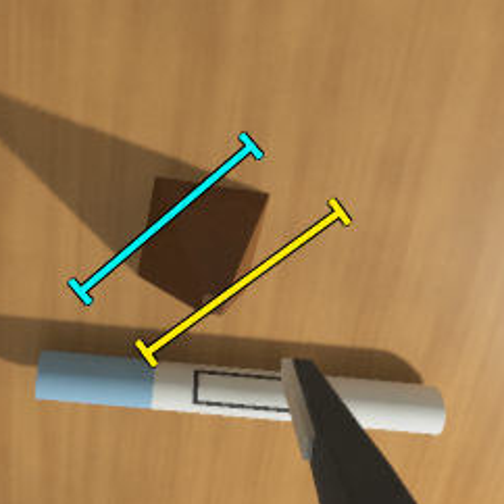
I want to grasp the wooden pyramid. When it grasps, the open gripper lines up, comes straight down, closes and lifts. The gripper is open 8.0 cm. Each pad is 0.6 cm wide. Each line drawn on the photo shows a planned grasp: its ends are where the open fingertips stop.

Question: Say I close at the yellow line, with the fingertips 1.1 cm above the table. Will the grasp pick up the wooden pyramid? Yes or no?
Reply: No
